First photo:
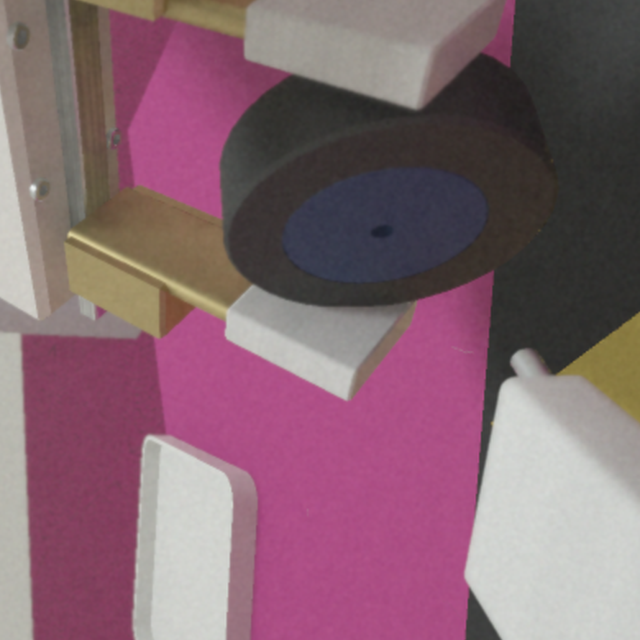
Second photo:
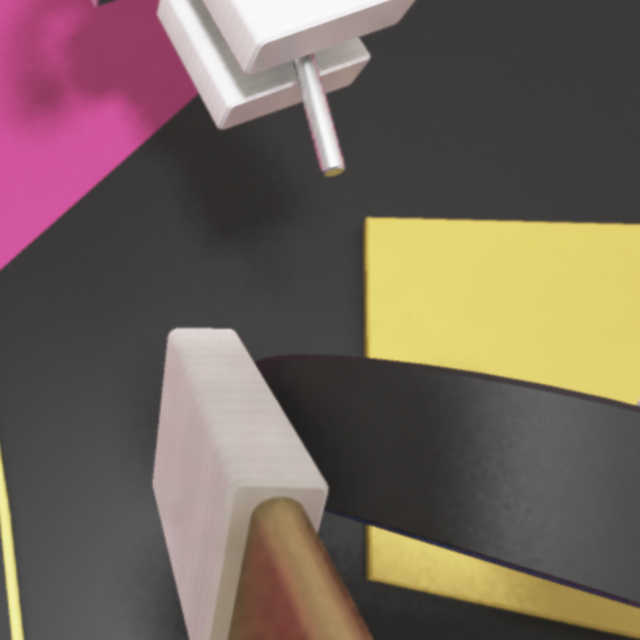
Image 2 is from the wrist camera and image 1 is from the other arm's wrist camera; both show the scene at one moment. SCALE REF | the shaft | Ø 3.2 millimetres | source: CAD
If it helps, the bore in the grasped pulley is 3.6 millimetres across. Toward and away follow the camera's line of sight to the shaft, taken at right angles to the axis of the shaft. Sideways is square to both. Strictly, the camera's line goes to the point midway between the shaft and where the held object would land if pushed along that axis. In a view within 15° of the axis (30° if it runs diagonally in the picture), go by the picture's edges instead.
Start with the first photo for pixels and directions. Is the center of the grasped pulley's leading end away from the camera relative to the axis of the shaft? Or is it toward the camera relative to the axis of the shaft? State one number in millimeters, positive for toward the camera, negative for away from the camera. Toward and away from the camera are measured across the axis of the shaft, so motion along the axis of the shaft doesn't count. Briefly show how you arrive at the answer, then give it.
The first photo: leading end at (382, 231), shaft at (523, 356)
The second photo: leading end at (467, 418), shaft at (333, 172)
Let g be the gap along the axis, d the offset away from the first photo's camera, and s the offset to the right in the first photo
s ≈ -7.4 mm
In the first photo it looks 27.0 mm out along the axis: 0.76 g - 0.65 d - 0.03 s = 27.0
In the second photo it looks 32.5 mm out along the axis: 0.93 g + 0.33 d + 0.17 s = 32.5
Solving: g = 36.0 mm, d = 0.9 mm
Answer: -0.9
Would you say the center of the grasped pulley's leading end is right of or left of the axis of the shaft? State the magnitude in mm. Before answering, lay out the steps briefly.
Leading end at (382, 231), shaft at (523, 356)
Gap along the axis ≈ 36.1 mm
Pushed straight on, it lands at (465, 387)
Its miss has a component of 65.3 px left
Scale that way ≈ 8.81 px/mm
Offset = 65.3 / 8.81 = 7.4 mm
Answer: 7.4 mm left
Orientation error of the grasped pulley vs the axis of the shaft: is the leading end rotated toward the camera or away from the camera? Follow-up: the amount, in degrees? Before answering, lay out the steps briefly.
Leading end at (382, 231)
10 mm back along its center line: (373, 183)
If it were straight, that would be at (365, 200)
The difference has a component of 13.2 px toward the camera
At about 4.85 px/mm, that's 13.2 / 4.85 = 2.7 mm
Its back end leans asin(2.7 / 10) = 16° that way, so its leading end points away from the camera
Answer: 16° away
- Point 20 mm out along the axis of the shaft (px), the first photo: (462, 262)
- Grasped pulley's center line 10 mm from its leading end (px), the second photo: (457, 503)
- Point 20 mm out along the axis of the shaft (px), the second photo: (368, 303)
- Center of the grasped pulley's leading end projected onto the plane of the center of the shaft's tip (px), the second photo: (386, 150)
